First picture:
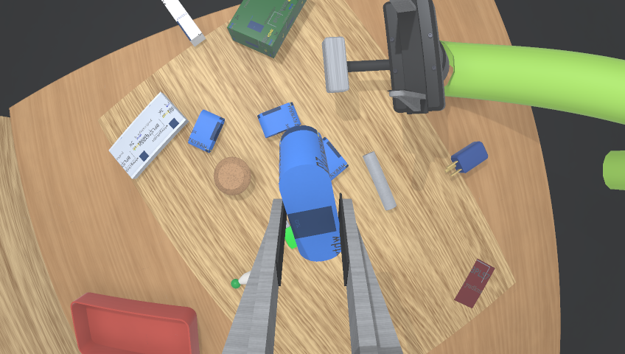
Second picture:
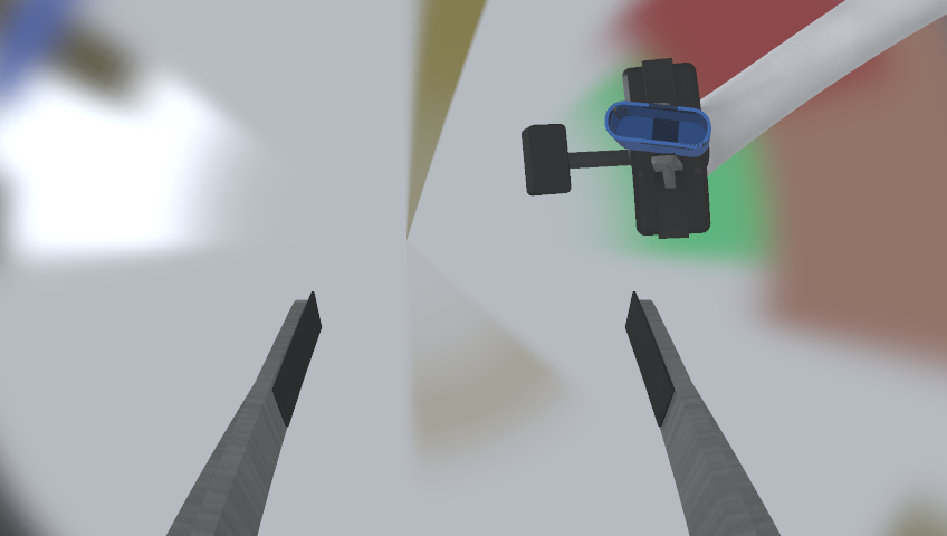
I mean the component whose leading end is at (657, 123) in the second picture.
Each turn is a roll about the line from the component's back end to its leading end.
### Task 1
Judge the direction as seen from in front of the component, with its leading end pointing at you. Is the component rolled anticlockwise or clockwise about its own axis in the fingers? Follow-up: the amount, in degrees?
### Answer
clockwise, 11 deg
